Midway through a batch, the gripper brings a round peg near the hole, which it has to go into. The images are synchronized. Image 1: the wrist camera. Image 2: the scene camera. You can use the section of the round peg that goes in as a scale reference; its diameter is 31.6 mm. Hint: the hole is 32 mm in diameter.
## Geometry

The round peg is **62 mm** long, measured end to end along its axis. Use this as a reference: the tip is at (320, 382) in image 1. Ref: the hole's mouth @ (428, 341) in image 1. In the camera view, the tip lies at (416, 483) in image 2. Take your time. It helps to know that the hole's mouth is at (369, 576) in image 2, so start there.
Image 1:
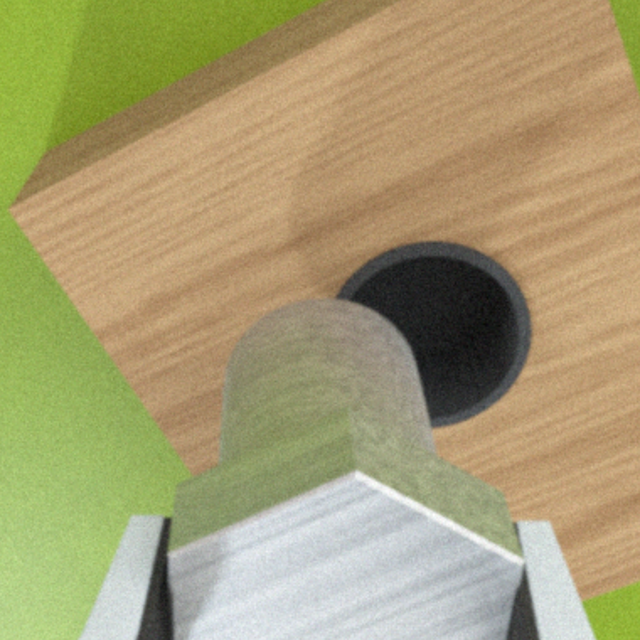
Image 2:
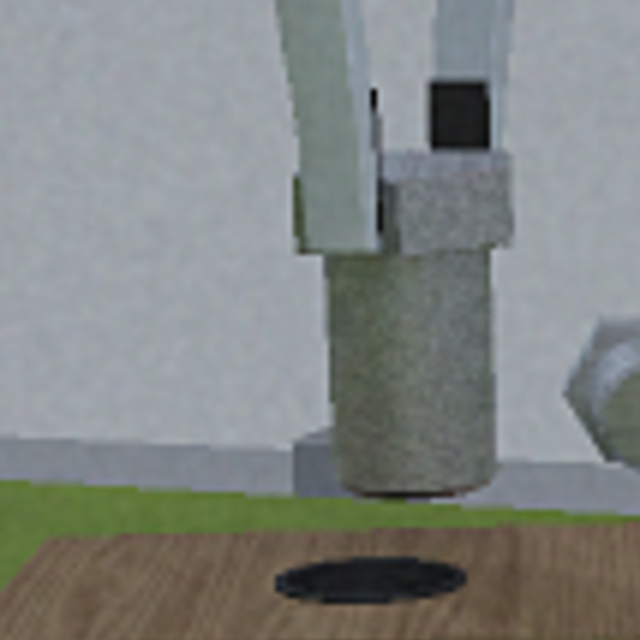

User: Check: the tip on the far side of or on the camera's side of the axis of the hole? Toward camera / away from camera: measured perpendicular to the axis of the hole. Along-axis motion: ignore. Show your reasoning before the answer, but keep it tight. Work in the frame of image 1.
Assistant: Image 1: tip at (320, 382), hole at (428, 341)
Image 2: tip at (416, 483), hole at (369, 576)
Let g be the gap along the axis, d the offset away from image 1's camera, and s the offset to the right in image 1
s ≈ -18.5 mm
In image 1 it looks 3.7 mm out along the axis: 0.47 g + 0.88 d + 0.09 s = 3.7
In image 2 it looks 17.9 mm out along the axis: 0.98 g + 0.09 d - 0.19 s = 17.9
Solving: g = 14.8 mm, d = -1.8 mm
Answer: camera's side

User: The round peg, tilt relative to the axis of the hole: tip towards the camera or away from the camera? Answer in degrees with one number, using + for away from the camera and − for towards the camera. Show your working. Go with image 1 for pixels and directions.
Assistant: If it were straight, the round peg would be seen about 30° from end-on
It's seen about 29° from end-on
Its rear end leans 30 - 29 = 1° towards the camera, so its tip points away from the camera
Answer: 1

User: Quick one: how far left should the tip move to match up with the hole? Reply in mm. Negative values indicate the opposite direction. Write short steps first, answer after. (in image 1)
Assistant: Tip at (320, 382), hole at (428, 341)
Gap along the axis ≈ 14.8 mm
Pushed straight in, it lands at (321, 340)
Its miss has a component of 106.1 px left
Scale that way ≈ 5.72 px/mm
Offset = 106.1 / 5.72 = 18.5 mm
Answer: -18.5

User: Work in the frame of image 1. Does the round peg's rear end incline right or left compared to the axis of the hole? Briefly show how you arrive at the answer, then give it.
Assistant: Tip at (320, 382)
50 mm back along its center line: (336, 572)
If it were straight, that would be at (316, 579)
The difference has a component of 20.0 px right
At about 7.86 px/mm, that's 20.0 / 7.86 = 2.5 mm
Its rear end leans asin(2.5 / 50) = 3° that way, so its tip points left
Answer: right
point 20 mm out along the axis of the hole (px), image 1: (436, 400)
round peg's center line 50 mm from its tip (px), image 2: (405, 228)
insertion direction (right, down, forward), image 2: [0.05, 0.98, 0.19]
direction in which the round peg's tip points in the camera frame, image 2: [0.06, 0.97, 0.24]
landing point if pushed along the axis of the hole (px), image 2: (418, 557)

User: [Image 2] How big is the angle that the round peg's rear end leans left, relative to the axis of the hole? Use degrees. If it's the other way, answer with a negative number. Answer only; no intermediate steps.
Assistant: 0
